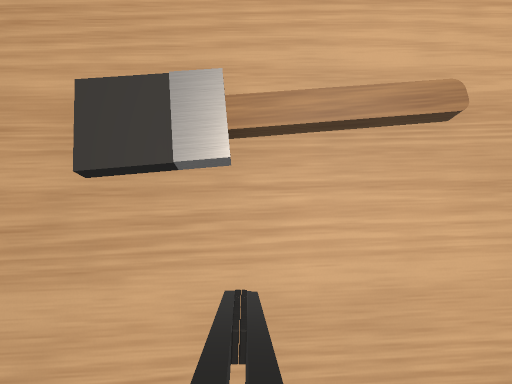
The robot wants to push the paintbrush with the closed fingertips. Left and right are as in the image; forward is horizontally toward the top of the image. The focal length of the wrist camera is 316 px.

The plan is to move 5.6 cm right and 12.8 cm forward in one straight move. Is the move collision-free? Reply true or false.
false

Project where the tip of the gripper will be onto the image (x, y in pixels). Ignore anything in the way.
(348, 49)

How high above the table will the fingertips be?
0.7 cm

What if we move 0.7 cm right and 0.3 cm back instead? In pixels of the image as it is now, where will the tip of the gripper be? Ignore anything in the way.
(256, 310)

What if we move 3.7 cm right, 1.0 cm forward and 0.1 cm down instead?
(323, 278)

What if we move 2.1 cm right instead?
(288, 302)
